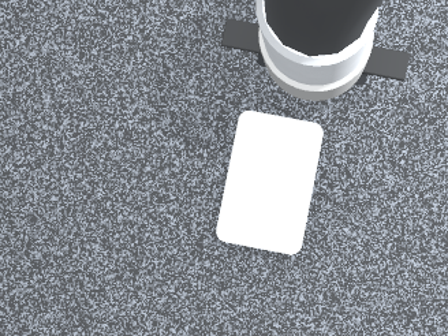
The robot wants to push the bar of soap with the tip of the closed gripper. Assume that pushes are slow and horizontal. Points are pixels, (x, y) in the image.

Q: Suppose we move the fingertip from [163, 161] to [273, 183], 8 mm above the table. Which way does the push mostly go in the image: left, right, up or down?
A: right

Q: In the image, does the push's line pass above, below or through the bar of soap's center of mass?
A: Through it

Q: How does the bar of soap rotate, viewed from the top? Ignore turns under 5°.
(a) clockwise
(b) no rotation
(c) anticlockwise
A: b
